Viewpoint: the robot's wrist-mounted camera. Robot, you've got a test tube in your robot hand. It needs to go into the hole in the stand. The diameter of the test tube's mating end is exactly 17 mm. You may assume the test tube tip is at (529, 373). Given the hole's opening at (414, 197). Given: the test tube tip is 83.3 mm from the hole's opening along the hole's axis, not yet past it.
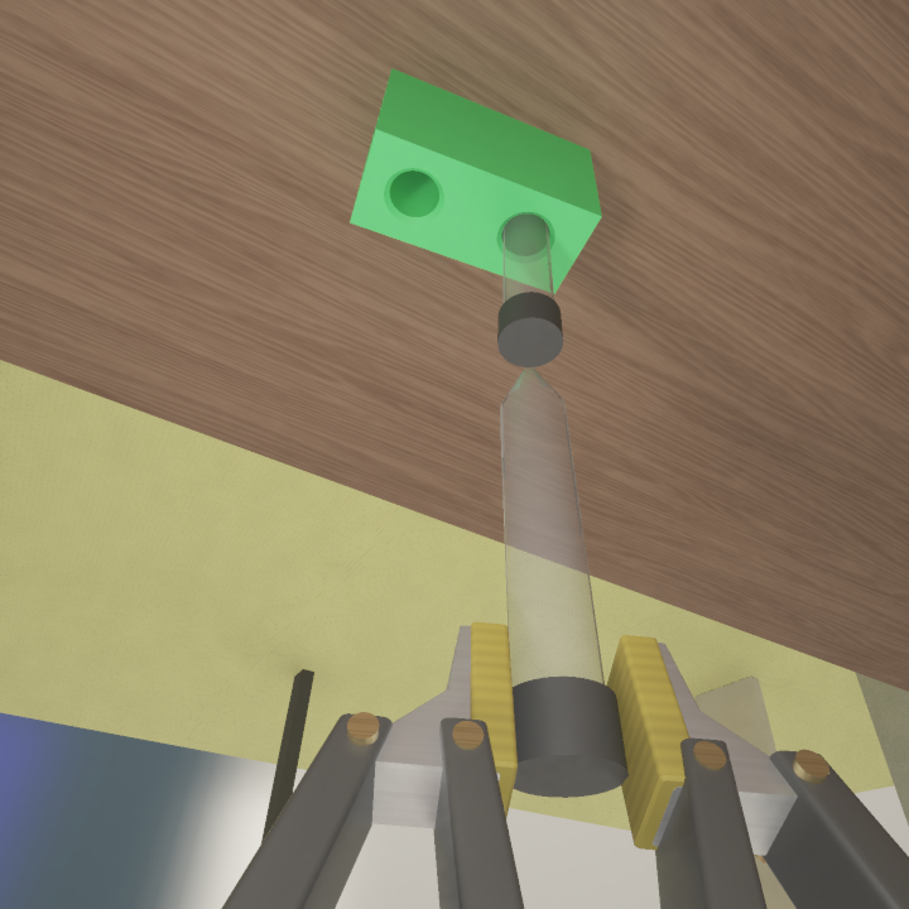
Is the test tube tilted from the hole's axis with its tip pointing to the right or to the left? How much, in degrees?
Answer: 1.0 degrees left
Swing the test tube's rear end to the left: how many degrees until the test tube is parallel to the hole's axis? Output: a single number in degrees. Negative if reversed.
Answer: +1.0
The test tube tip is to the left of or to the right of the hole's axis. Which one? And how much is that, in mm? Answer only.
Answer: 38.6 mm right
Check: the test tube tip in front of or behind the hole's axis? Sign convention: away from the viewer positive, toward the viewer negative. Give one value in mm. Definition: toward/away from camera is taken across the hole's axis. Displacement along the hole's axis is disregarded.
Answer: +2.4
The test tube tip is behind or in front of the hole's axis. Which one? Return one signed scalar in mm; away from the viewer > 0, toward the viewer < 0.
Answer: +2.4
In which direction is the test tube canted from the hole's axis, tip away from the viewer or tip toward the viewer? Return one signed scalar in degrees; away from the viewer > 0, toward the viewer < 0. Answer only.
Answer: +4.9
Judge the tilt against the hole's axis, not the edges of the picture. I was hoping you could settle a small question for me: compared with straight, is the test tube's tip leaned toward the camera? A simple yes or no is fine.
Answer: No
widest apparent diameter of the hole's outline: 51 px
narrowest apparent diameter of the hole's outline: 46 px
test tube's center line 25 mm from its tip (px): (535, 437)
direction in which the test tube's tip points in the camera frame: [0.03, -0.72, 0.70]
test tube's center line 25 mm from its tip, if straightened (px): (532, 443)
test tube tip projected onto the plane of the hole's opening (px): (522, 210)
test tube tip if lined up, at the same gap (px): (388, 359)
